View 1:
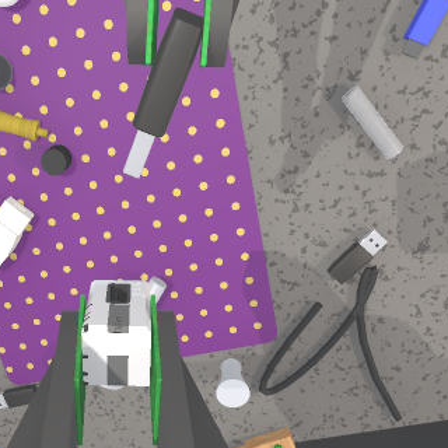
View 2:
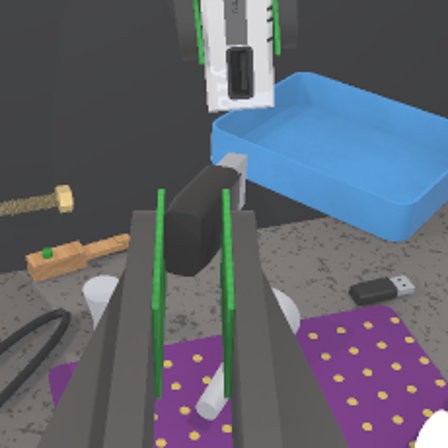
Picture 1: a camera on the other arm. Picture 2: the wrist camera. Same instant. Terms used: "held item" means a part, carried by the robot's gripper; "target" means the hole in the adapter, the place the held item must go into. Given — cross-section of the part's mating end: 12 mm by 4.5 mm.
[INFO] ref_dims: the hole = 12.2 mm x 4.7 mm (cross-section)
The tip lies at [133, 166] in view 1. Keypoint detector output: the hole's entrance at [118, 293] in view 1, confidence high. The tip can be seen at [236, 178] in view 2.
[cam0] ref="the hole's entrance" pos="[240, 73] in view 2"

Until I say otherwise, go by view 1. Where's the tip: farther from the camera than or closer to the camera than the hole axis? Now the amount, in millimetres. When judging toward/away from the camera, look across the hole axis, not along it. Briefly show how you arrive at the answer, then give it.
View 1: tip at [133, 166], hole at [118, 293]
View 2: tip at [236, 178], hole at [240, 73]
Let g be the gap along the axis, d the offset away from view 1's camera, and s the offset to the right in view 1
s ≈ 3.5 mm
In view 1 it looks 33.1 mm out along the axis: 0.92 g + 0.39 d = 33.1
In view 2 it looks 22.6 mm out along the axis: 0.43 g + 0.9 d - 0.07 s = 22.6
Solving: g = 31.6 mm, d = 10.3 mm
Answer: 10.3 mm farther
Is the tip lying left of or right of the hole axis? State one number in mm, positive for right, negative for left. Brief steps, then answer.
Tip at [133, 166], hole at [118, 293]
Gap along the axis ≈ 31.5 mm
Pushed straight in, it lands at [131, 279]
Its miss has a component of 12.5 px right
Scale that way ≈ 3.59 px/mm
Offset = 12.5 / 3.59 = 3.5 mm
Answer: 3.5
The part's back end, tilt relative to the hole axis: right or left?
right
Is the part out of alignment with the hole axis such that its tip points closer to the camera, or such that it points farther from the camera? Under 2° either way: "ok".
farther
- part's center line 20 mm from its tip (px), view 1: [161, 92]
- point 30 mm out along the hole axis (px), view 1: [119, 181]
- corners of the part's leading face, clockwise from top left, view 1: [128, 155], [144, 161], [138, 179], [122, 172]
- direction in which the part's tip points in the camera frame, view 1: [-0.32, 0.71, 0.63]
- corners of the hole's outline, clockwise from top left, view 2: [229, 50], [249, 49], [250, 95], [232, 96]
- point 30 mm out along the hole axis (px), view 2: [248, 133]
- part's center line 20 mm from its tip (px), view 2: [209, 211]
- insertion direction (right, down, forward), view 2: [-0.01, -0.61, 0.80]
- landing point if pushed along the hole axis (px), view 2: [229, 112]
